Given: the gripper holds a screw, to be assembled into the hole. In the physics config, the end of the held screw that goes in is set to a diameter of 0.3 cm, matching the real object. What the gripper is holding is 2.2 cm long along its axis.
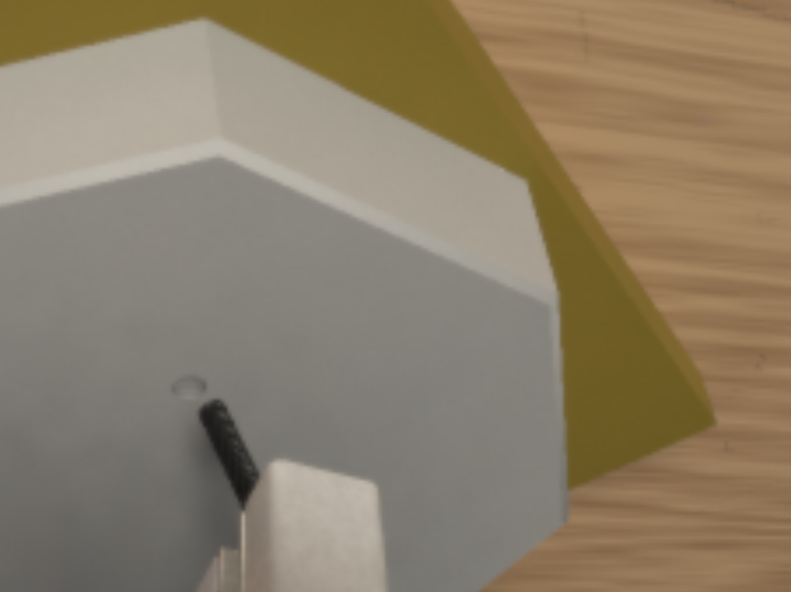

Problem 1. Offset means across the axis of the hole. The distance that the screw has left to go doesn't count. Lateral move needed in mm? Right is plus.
-2.0 mm
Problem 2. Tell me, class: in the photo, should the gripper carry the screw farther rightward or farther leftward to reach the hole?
It should carry it farther leftward.
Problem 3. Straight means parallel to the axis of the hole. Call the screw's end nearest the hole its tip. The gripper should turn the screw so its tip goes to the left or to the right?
So the tip goes to the right.
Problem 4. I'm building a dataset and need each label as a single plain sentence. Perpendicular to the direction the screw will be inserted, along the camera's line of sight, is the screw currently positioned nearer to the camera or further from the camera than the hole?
It is positioned nearer to the camera.
